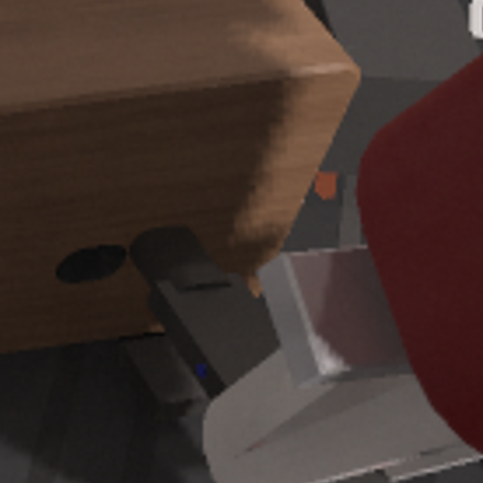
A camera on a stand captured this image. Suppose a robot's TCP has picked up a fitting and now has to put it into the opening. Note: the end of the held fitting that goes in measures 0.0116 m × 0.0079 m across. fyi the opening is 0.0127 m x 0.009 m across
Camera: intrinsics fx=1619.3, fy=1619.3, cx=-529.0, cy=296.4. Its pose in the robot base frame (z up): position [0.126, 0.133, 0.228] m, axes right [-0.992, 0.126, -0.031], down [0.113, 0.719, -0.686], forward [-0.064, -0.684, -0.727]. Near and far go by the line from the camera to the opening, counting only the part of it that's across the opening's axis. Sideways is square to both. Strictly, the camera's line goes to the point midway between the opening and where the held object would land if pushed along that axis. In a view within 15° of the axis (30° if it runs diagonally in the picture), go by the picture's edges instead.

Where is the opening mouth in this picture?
[91, 264]
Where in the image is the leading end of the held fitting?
[159, 242]
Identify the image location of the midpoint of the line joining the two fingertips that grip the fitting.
[275, 452]
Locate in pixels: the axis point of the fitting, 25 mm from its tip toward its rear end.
[231, 344]
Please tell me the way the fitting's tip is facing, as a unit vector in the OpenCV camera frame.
[-0.16, -0.68, 0.71]
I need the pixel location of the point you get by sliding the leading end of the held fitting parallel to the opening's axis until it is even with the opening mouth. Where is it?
[158, 241]
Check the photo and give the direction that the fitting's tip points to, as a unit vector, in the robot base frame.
[0.04, -1.00, -0.04]
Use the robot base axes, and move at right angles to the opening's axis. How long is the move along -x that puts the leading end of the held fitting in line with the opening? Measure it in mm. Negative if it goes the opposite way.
-11.3
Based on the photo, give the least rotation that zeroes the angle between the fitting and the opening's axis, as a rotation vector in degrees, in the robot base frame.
[-2, 0, -1]
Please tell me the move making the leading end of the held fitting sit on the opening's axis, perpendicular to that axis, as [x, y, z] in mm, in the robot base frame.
[11.3, 0.3, -3.6]
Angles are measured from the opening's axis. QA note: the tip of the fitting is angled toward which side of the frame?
Left
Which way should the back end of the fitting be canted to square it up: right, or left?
It should be canted left.
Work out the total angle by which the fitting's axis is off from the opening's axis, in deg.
3 degrees
